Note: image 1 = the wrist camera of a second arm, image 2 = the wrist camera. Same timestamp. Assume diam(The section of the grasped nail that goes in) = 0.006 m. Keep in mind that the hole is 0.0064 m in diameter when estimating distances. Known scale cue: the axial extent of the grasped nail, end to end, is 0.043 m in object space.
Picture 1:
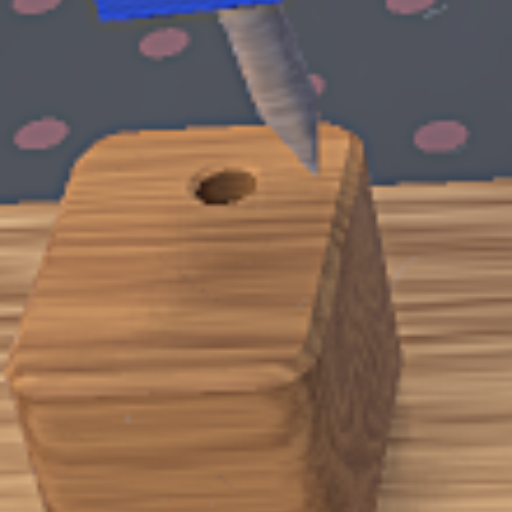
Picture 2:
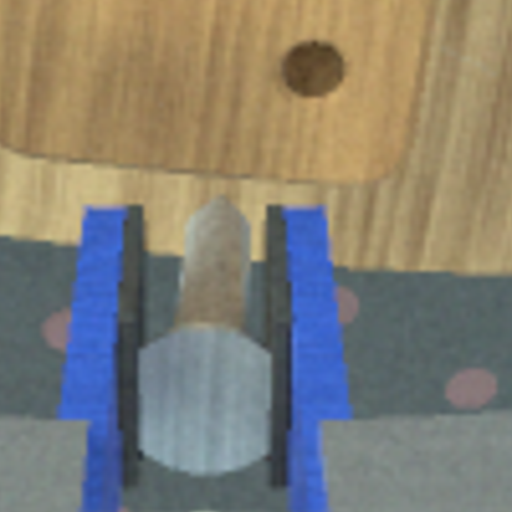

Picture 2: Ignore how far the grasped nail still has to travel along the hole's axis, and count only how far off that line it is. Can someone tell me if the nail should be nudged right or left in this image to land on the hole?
It should be nudged right.

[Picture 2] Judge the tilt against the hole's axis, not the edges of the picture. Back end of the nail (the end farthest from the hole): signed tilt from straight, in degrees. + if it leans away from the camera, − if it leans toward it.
-8°

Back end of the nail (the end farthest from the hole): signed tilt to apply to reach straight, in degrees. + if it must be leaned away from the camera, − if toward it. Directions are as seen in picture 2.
8°

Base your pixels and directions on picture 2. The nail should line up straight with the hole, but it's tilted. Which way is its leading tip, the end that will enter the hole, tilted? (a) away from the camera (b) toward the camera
a

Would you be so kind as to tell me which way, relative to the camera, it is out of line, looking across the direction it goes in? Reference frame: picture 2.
Away from the camera

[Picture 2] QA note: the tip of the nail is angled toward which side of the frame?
Right
